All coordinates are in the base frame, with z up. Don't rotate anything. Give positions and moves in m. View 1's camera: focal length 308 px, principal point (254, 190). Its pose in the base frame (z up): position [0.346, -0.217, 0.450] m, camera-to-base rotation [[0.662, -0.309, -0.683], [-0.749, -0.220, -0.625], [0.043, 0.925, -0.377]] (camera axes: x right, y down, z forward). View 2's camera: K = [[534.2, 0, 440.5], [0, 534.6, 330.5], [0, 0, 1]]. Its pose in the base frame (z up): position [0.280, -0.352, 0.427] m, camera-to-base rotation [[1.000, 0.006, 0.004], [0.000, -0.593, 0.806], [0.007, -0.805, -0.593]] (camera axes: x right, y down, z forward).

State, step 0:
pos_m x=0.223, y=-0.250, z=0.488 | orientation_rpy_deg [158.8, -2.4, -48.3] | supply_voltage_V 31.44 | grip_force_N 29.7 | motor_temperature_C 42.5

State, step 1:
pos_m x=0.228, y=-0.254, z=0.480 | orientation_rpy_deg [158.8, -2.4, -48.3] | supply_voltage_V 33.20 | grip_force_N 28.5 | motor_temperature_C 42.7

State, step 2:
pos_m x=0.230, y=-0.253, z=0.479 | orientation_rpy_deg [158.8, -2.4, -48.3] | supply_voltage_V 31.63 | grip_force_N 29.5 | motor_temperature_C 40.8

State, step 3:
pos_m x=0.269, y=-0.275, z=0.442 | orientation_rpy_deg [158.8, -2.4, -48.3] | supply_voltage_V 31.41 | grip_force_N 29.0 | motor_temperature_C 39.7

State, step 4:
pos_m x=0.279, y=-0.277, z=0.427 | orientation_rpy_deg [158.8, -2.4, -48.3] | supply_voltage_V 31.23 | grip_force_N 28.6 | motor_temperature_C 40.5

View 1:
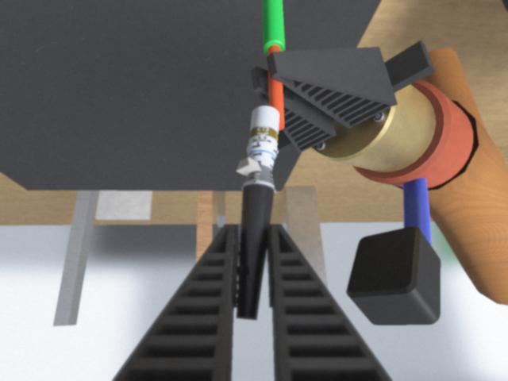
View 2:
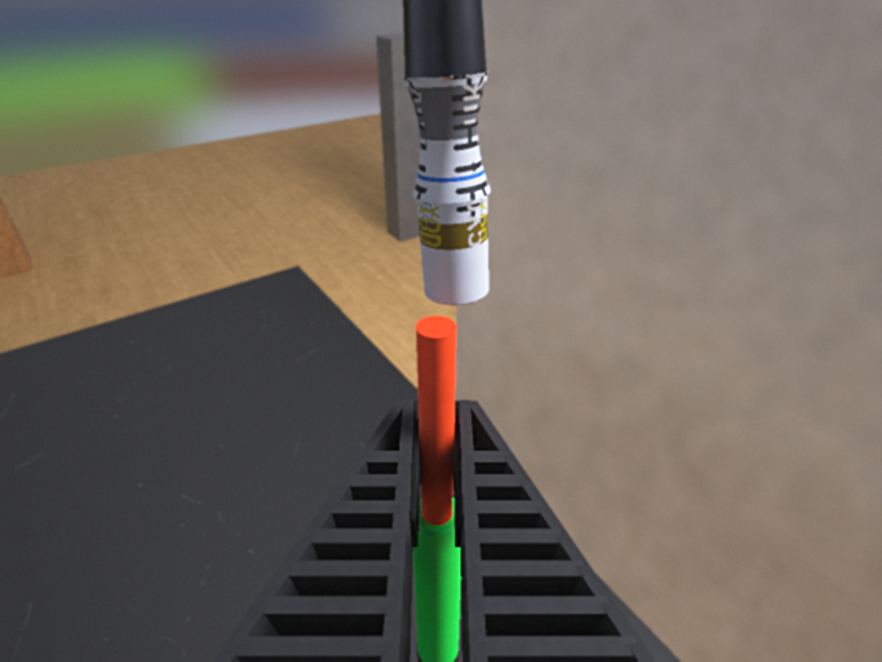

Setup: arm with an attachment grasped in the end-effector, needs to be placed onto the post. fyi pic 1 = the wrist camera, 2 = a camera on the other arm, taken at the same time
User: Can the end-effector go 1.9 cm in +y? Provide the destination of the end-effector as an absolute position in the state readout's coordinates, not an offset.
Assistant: x=0.279, y=-0.258, z=0.427
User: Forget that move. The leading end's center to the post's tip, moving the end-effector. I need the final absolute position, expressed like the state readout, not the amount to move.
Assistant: x=0.276, y=-0.286, z=0.427
